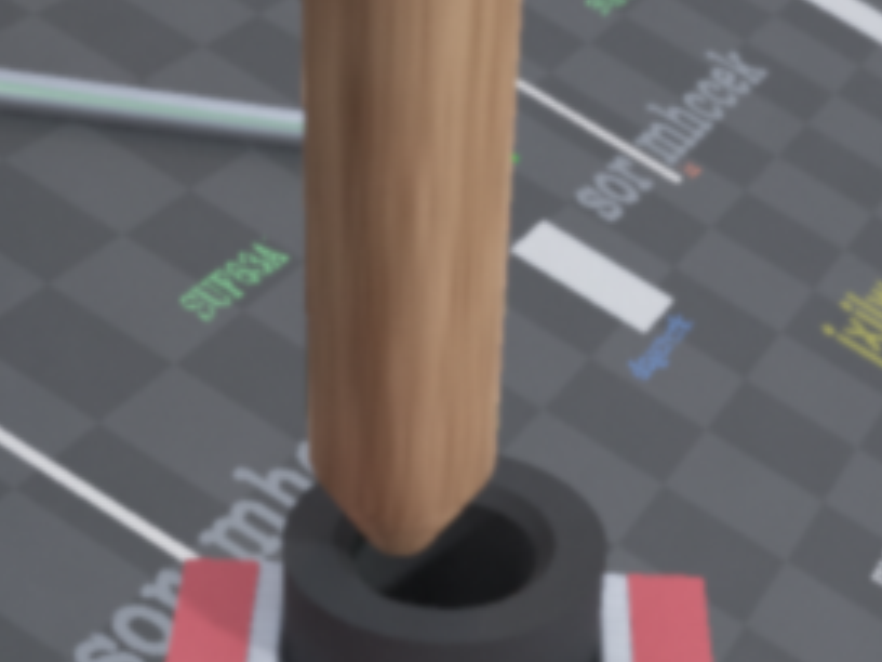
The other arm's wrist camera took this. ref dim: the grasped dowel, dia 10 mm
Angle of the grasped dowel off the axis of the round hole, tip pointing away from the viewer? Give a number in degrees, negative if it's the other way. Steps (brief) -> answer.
Tip at x=400, y=533
30 mm back along its center line: x=409, y=61
If it were straight, that would be at x=412, y=22
The difference has a component of 34.1 px toward the viewer
At about 9.49 px/mm, that's 34.1 / 9.49 = 3.6 mm
Its back end leans asin(3.6 / 30) = 7° that way, so its tip points away from the viewer
Answer: 7
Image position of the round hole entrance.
x=444, y=540
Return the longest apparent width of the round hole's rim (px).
186
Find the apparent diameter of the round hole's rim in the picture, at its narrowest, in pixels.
112
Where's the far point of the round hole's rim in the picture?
x=445, y=485
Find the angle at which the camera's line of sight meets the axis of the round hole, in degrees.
53
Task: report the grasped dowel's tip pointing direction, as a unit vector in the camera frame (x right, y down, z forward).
[-0.01, 0.70, 0.72]
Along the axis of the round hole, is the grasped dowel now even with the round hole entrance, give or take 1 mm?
Yes
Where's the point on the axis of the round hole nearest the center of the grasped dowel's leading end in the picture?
x=444, y=535
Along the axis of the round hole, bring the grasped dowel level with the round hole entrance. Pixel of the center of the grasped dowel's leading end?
x=399, y=537
